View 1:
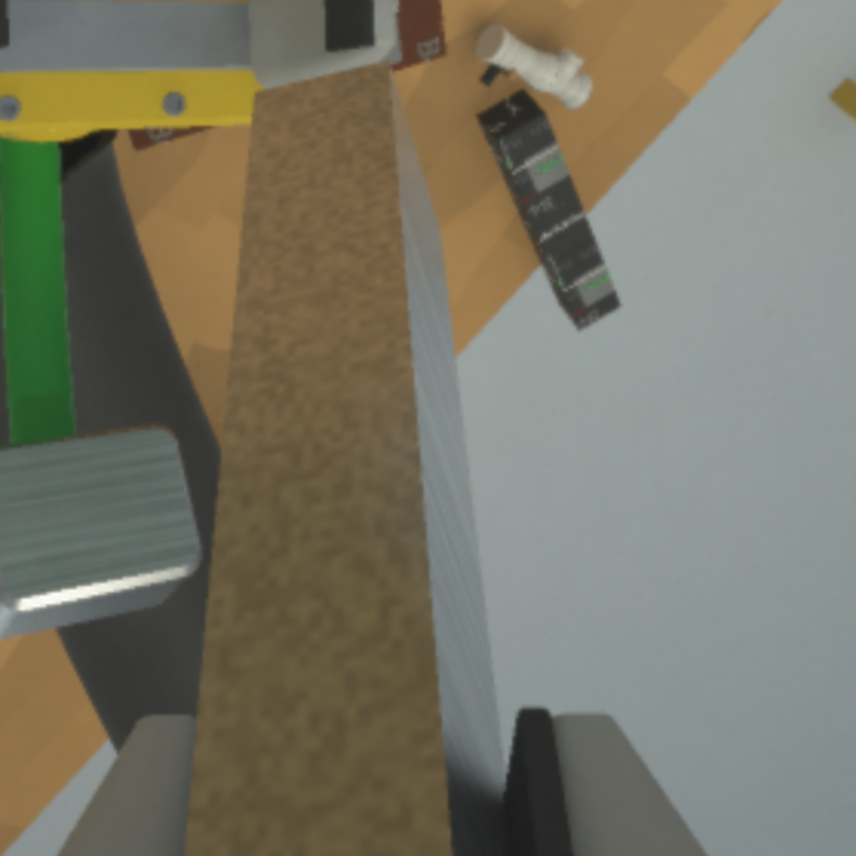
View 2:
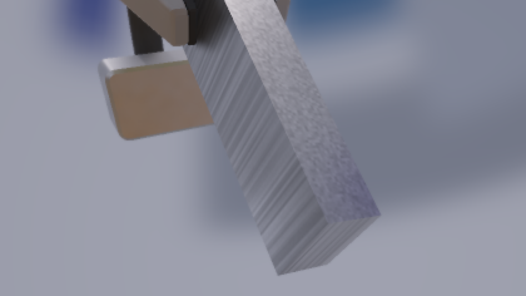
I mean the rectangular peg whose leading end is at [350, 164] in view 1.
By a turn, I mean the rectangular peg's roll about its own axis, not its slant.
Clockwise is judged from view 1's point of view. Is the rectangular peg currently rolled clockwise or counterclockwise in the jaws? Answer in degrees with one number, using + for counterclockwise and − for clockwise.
16
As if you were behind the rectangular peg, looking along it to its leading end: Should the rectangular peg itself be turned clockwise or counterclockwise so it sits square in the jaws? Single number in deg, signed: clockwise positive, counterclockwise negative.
16
